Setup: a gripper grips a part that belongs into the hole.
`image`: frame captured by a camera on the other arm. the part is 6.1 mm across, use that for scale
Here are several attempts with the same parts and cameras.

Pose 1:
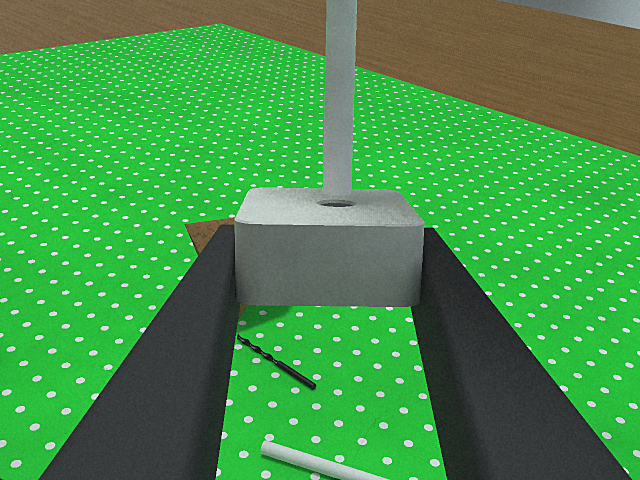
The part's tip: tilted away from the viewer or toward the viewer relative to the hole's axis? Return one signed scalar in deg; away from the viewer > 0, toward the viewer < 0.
0.1
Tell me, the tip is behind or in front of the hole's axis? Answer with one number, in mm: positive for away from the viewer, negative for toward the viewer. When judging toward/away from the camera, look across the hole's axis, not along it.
0
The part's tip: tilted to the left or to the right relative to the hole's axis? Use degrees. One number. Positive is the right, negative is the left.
0.1
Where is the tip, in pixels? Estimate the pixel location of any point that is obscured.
(336, 192)
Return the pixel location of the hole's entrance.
(336, 203)

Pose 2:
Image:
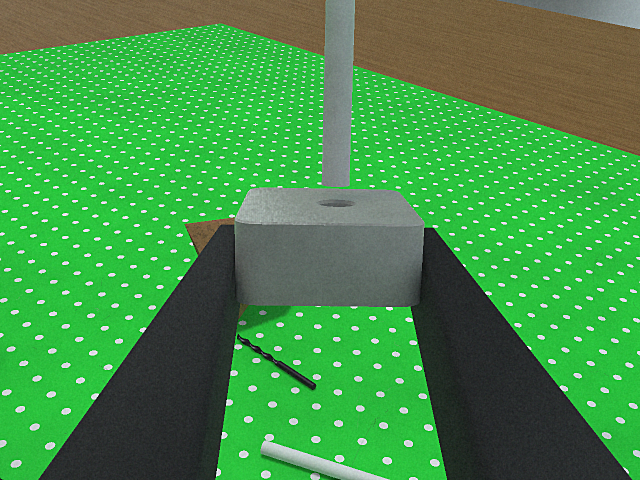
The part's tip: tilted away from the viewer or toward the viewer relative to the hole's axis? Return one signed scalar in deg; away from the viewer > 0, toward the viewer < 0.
0.0
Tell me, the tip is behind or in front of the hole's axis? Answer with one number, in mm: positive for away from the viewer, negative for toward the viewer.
5
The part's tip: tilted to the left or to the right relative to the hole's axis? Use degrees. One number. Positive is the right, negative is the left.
0.0
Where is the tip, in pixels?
(335, 184)
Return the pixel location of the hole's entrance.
(336, 203)

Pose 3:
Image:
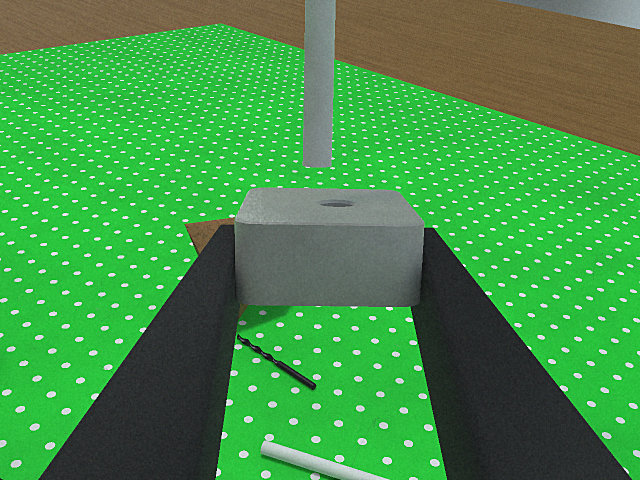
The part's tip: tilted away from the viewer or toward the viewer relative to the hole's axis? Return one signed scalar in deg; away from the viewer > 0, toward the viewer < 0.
0.0
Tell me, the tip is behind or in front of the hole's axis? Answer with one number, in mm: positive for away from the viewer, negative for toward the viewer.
0
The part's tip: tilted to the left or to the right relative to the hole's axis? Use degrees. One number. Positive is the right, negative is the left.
0.0
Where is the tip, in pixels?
(317, 165)
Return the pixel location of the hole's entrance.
(336, 203)

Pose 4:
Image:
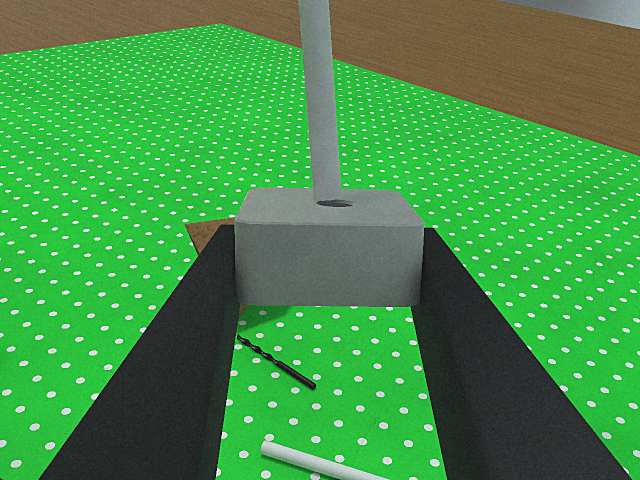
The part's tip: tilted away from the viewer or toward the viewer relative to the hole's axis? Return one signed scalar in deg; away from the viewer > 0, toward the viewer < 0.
0.9
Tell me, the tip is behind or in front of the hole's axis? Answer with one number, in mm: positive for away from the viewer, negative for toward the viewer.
2
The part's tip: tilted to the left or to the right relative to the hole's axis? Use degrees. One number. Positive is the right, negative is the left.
5.4
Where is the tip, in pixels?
(327, 197)
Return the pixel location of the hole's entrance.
(336, 203)

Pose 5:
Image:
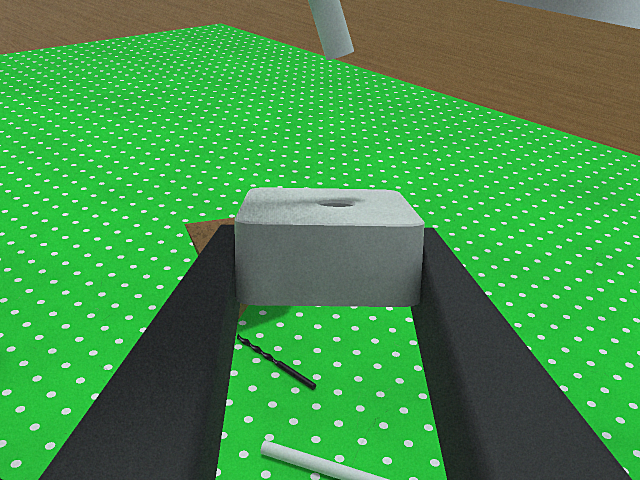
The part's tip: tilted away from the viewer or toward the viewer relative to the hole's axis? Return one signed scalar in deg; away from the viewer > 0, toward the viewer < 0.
7.9
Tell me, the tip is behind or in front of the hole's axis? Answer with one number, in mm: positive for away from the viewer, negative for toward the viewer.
3
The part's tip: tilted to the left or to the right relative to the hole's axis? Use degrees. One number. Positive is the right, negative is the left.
18.6
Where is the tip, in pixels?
(340, 55)
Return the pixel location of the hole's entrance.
(336, 203)

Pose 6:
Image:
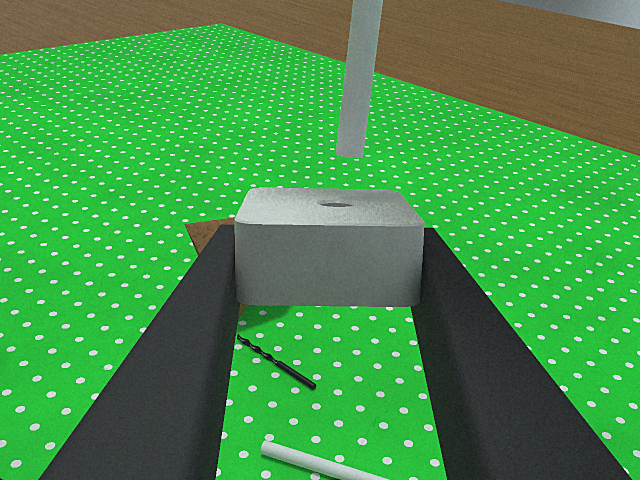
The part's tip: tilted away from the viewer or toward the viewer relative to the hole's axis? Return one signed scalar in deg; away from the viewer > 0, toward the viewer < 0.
4.4
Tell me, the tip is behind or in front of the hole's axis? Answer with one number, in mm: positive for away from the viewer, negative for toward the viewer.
7
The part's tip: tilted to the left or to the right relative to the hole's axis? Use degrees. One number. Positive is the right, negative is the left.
-5.0
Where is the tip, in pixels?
(349, 154)
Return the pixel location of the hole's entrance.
(336, 203)
